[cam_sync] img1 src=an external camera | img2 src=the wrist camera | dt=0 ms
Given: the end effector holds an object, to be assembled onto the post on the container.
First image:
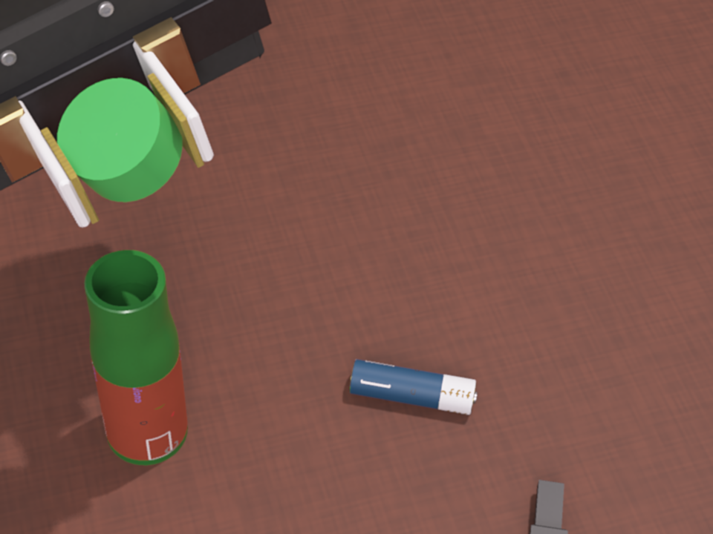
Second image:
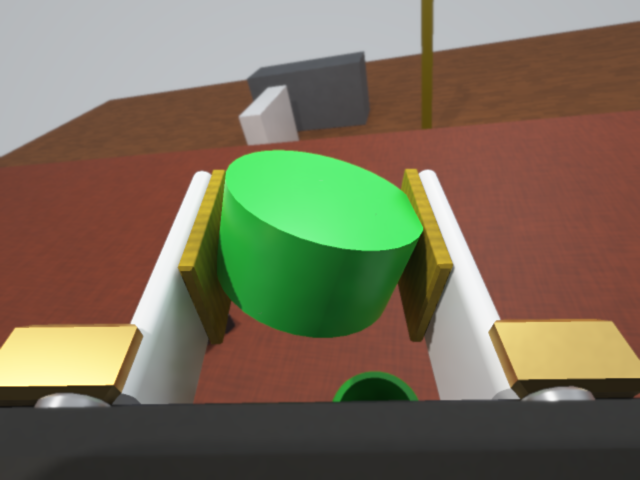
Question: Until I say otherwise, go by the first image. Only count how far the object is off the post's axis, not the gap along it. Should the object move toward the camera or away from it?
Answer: toward
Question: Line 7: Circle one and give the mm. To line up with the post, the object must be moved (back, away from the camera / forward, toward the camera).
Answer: Forward, toward the camera, 2.0 mm
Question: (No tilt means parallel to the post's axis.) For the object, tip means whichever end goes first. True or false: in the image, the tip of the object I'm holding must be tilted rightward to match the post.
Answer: False
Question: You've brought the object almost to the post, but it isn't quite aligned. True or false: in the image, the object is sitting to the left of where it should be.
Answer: False
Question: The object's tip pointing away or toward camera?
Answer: away
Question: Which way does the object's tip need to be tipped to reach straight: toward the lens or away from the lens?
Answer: Toward the lens, by 13.7°.
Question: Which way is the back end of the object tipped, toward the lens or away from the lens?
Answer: Toward the lens
